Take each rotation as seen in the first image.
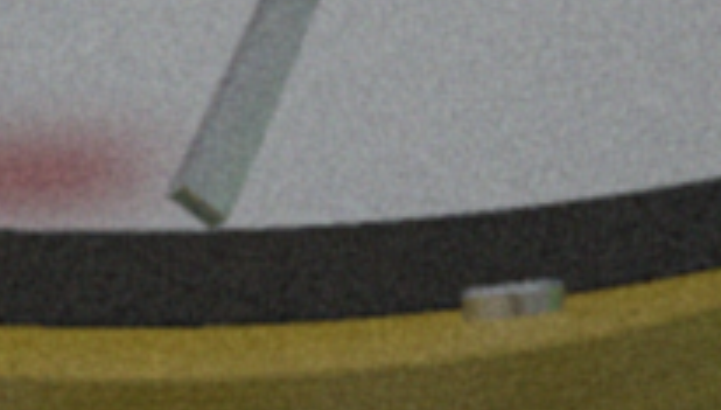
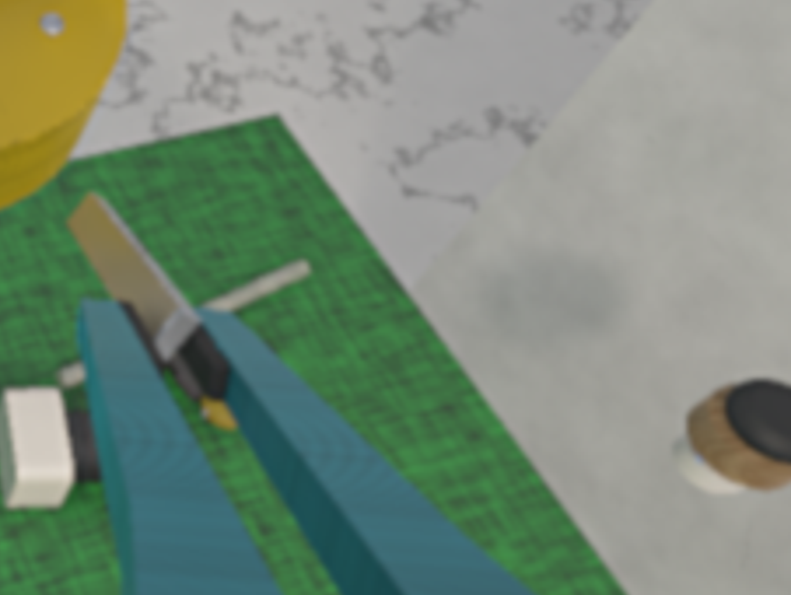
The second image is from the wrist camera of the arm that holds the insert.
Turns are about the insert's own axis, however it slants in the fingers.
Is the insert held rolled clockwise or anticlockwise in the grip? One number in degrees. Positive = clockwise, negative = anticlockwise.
-31
